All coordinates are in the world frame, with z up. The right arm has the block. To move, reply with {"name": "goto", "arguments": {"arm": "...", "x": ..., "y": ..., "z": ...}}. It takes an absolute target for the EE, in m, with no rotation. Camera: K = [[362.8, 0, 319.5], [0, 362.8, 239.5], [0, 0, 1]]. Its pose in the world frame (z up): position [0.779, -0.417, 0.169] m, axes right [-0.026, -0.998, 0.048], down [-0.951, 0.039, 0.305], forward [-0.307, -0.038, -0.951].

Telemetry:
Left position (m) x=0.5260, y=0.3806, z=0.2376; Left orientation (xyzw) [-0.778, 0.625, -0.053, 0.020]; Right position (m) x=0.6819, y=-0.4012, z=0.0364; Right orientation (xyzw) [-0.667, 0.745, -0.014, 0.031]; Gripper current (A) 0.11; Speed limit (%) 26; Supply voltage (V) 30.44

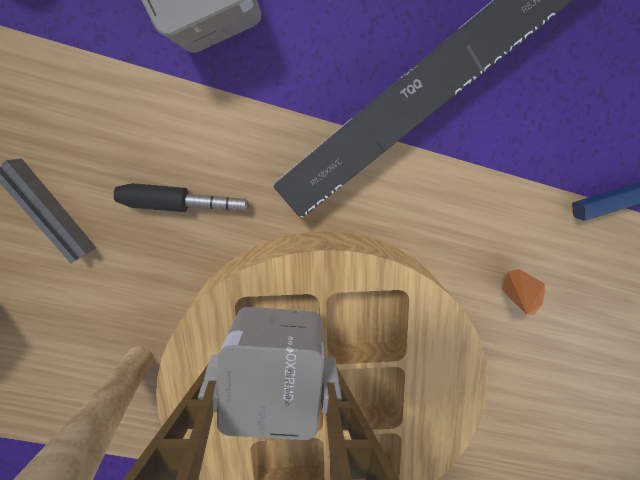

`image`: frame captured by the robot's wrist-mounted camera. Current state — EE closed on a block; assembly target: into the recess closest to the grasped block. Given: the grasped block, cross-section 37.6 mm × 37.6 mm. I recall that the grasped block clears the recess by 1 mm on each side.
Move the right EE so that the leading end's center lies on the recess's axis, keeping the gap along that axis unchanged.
{"name": "goto", "arguments": {"arm": "right", "x": 0.6828, "y": -0.4012, "z": 0.0364}}

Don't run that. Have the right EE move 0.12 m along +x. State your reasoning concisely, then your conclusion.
Now at x=0.6819, y=-0.4012, z=0.0364
Move by x=0.1200, y=0.0000, z=0.0000
x: 0.6819 + 0.1200 = 0.8019
y: -0.4012 + 0.0000 = -0.4012
z: 0.0364 + 0.0000 = 0.0364
So: {"name": "goto", "arguments": {"arm": "right", "x": 0.8019, "y": -0.4012, "z": 0.0364}}
